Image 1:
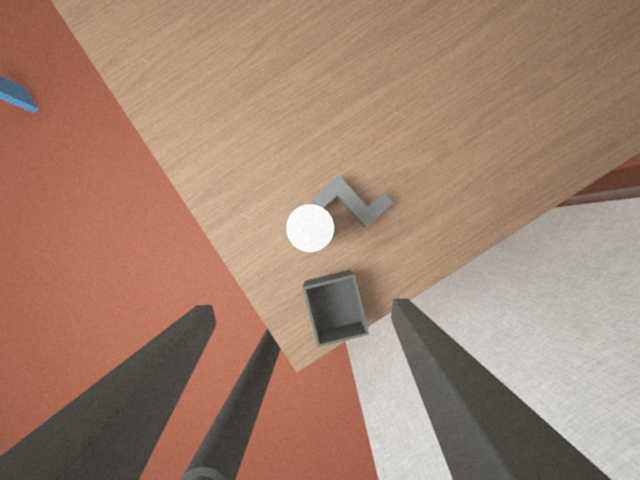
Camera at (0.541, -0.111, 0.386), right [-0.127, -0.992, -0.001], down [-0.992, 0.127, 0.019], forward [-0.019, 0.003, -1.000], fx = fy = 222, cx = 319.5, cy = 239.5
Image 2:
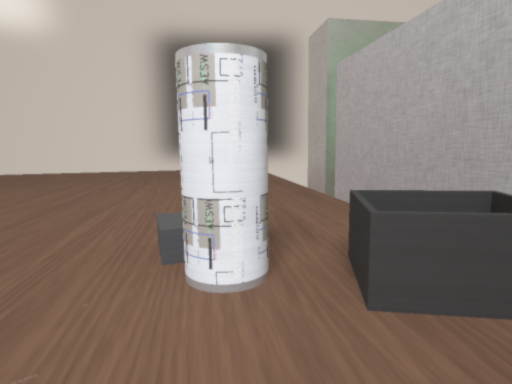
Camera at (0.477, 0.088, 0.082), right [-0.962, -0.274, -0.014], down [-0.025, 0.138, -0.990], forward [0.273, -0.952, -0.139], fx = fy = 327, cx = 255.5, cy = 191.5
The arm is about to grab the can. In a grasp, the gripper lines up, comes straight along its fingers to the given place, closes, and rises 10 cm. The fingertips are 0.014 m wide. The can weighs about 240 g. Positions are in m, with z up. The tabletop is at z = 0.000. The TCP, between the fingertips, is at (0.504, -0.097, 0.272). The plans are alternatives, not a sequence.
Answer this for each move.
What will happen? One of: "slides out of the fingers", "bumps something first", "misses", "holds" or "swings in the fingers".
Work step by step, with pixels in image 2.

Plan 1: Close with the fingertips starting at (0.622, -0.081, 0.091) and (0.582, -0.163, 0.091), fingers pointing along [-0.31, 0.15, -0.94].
Open fingertips: (103, 133) and (216, 135)
Their height above the table: 0.091 m
Way in: clear.
Between the pads: nothing. They close 0.023 m to the side of it.
Answer: misses

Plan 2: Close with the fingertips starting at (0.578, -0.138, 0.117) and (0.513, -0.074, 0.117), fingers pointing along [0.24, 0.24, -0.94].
Open fingertips: (207, 98) and (275, 73)
Their height above the table: 0.117 m
Way in: clear.
The fingers overlap it by 0.021 m from their tips.
Width at the pads: 0.052 m
Once gripped, the pads press on it about 5° from head-on.
Weight: about 240 g
Center of mass: (224, 170)
The pads can hold that.
Answer: holds
